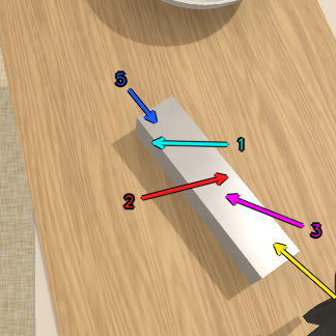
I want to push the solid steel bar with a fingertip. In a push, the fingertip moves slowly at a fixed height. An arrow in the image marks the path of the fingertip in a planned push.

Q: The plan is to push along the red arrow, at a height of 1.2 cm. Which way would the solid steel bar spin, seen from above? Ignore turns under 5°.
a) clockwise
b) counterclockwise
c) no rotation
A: a
